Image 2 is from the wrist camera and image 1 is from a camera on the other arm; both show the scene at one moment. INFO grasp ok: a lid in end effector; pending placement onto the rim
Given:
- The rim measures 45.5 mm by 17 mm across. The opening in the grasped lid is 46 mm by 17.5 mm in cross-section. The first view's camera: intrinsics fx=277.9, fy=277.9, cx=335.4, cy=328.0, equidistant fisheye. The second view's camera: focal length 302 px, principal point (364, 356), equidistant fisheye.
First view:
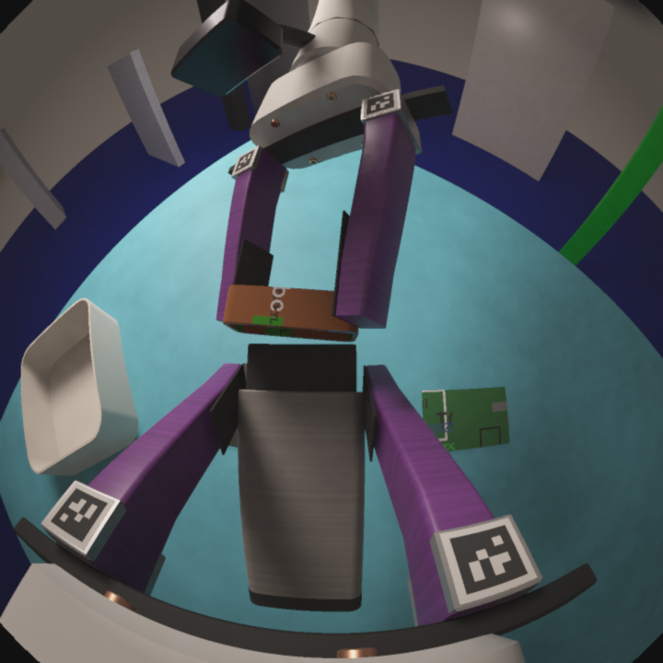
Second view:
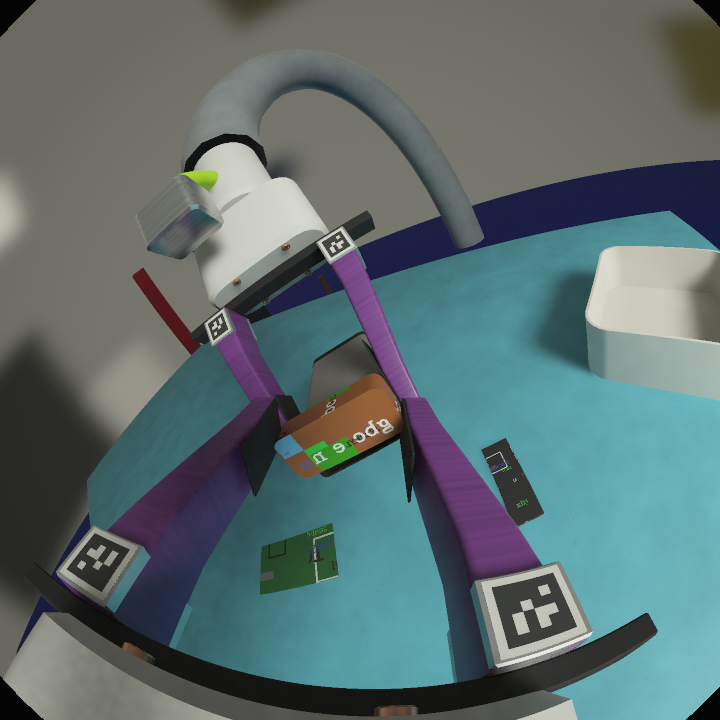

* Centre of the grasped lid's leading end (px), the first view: (290, 333)
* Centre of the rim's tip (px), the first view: (302, 347)
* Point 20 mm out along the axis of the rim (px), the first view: (304, 303)
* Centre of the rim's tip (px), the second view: (355, 446)
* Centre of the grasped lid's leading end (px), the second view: (339, 418)
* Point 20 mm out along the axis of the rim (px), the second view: (358, 475)
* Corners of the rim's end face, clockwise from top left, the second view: (303, 455), (390, 407), (408, 434), (324, 478)
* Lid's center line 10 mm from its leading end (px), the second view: (337, 432)
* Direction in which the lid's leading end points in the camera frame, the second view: [-0.01, -0.33, 0.94]
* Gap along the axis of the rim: 2.4 mm
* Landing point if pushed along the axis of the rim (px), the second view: (339, 416)
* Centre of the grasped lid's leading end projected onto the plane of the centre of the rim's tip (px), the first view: (290, 339)
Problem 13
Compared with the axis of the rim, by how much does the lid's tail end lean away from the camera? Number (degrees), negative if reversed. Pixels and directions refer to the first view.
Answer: -3
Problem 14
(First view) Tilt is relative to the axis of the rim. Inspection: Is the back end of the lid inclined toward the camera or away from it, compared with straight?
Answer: The back end is inclined 3° toward the camera.
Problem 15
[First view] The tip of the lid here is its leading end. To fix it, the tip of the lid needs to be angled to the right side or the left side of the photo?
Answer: It needs to be angled to the right side.
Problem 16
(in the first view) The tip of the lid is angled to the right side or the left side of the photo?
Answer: It is angled to the left side.
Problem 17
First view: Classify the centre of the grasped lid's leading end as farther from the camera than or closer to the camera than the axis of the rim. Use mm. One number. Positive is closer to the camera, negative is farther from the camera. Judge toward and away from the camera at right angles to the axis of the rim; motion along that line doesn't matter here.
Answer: 16.6
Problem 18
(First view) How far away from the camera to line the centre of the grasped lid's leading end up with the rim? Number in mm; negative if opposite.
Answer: 16.6
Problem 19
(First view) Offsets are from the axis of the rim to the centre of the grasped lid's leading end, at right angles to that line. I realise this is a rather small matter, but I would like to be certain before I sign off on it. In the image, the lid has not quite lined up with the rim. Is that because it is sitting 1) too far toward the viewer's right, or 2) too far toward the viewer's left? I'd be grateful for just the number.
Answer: 2
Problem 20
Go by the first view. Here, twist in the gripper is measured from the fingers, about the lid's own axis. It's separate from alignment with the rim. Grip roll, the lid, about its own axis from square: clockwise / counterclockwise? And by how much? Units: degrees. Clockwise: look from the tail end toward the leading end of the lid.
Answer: Counterclockwise, 31°
